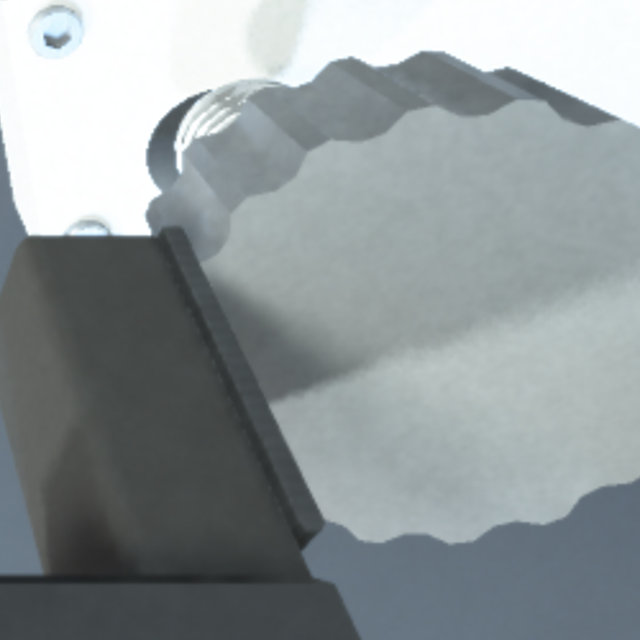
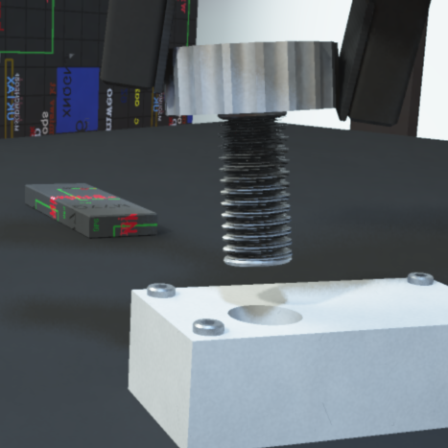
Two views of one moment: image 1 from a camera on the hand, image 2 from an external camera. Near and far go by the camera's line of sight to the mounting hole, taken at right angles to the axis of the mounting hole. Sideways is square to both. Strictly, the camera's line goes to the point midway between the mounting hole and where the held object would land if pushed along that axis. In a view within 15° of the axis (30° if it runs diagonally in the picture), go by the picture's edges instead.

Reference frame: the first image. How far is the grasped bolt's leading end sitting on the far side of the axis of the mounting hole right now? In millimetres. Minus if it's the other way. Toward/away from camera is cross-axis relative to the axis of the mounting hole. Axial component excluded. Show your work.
The first image: leading end at (244, 140), mounting hole at (213, 148)
The second image: leading end at (257, 261), mounting hole at (265, 314)
Let g be the gap along the axis, d the offset away from the first image's camera, and s the offset to the right in the first image
s ≈ 3.3 mm
In the first image it looks 1.3 mm out along the axis: 0.52 g + 0.85 d - 0.02 s = 1.3
In the second image it looks 11.9 mm out along the axis: 0.96 g - 0.14 d + 0.22 s = 11.9
Solving: g = 10.9 mm, d = -5.1 mm
Final answer: -5.1
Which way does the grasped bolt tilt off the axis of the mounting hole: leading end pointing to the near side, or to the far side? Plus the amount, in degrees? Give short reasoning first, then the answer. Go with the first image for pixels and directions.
Leading end at (244, 140)
30 mm back along its center line: (348, 246)
If it were straight, that would be at (374, 267)
The difference has a component of 31.3 px to the near side
At about 9.25 px/mm, that's 31.3 / 9.25 = 3.4 mm
Its tail end leans asin(3.4 / 30) = 7° that way, so its leading end points to the far side
Final answer: far side, 7 deg
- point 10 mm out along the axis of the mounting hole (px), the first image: (244, 181)
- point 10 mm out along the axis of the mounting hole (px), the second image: (268, 271)
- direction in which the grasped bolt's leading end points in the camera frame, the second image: [0.04, 0.98, 0.17]
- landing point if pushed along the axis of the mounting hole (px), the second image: (255, 307)
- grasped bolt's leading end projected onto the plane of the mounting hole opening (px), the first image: (211, 106)
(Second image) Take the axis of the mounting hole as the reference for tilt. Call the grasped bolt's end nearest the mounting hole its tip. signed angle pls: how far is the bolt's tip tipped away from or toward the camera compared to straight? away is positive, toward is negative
-3°
